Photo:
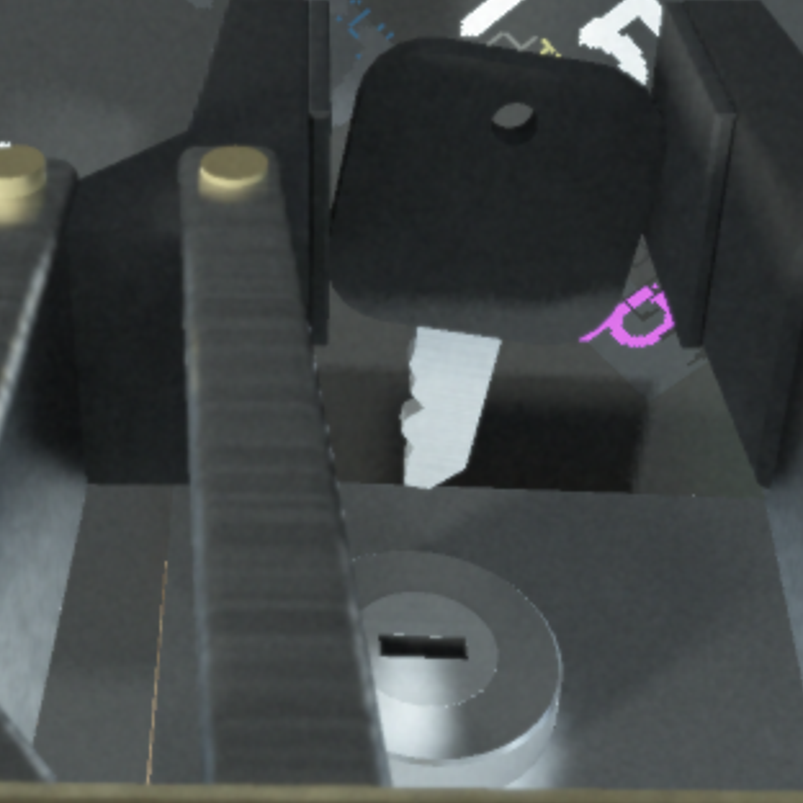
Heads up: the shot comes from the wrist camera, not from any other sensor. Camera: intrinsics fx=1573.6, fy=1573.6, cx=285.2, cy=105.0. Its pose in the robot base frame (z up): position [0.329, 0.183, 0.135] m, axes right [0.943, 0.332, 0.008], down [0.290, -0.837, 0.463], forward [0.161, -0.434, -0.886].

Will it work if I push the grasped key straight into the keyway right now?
Not yet. Swing the grasped key's rear end 6° left and 3° closer to the camera, pivoting on its tip. Shift the grasped key 2.7 mm right and 10.6 mm closer to the camera. Then guide it straight in.
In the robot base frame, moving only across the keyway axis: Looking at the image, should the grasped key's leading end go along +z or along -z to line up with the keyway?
+z
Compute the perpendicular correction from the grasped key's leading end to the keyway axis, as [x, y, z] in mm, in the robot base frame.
[0.8, 0.2, 10.9]
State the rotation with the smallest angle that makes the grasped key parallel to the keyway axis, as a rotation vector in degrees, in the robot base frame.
[2, 0, 7]
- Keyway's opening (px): (423, 647)
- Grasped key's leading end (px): (416, 478)
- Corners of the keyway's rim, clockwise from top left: (378, 634), (465, 637), (468, 660), (380, 657)
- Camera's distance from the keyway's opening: 15.7 cm
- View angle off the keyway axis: 44°
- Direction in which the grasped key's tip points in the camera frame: [-0.17, 0.89, 0.43]
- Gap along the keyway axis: 10.9 mm
